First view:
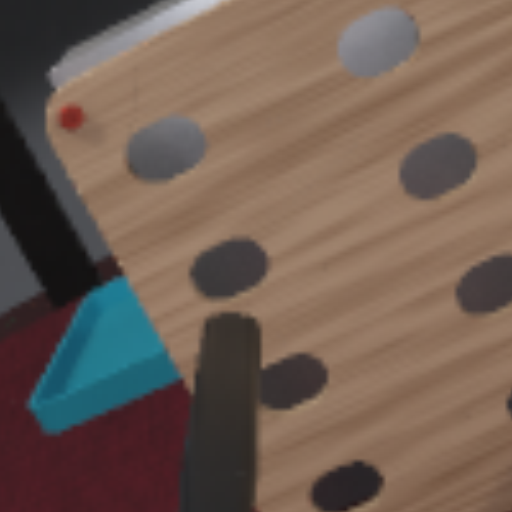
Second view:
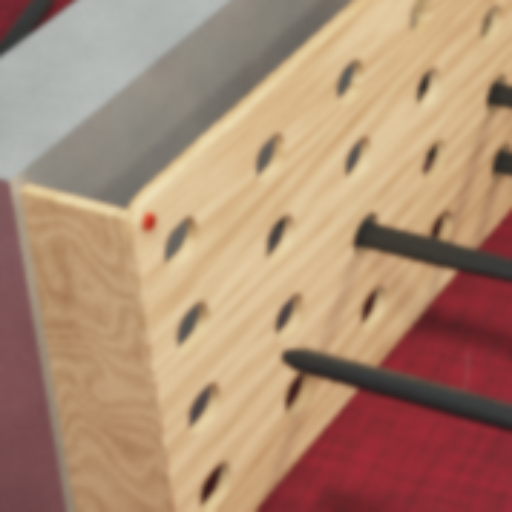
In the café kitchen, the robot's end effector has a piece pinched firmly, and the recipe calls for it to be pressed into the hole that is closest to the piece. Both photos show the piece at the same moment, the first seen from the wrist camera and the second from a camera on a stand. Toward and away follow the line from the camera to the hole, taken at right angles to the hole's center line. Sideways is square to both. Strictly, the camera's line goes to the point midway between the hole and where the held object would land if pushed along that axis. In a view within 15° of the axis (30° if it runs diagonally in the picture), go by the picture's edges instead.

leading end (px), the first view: (231, 322)
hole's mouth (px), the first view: (230, 271)
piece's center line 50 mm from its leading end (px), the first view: (221, 448)
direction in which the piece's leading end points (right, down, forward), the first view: [0.05, -0.29, 0.95]
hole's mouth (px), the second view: (192, 326)
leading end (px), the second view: (286, 355)
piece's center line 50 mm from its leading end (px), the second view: (470, 406)
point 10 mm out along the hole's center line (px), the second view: (226, 336)
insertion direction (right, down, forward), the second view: [-0.84, -0.11, 0.52]
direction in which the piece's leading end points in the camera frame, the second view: [-0.83, -0.09, 0.55]
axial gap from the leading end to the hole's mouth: 27 mm
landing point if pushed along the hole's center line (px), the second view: (193, 327)
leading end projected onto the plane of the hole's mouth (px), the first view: (231, 273)
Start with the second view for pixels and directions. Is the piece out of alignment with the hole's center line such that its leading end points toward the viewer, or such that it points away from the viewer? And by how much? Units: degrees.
away, 2 degrees
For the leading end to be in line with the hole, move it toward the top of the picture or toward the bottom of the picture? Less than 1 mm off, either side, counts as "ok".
ok
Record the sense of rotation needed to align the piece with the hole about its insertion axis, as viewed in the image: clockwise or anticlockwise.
anticlockwise
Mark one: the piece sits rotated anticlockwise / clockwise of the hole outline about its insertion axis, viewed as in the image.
clockwise
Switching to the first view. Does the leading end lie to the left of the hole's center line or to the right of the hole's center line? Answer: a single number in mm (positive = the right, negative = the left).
0
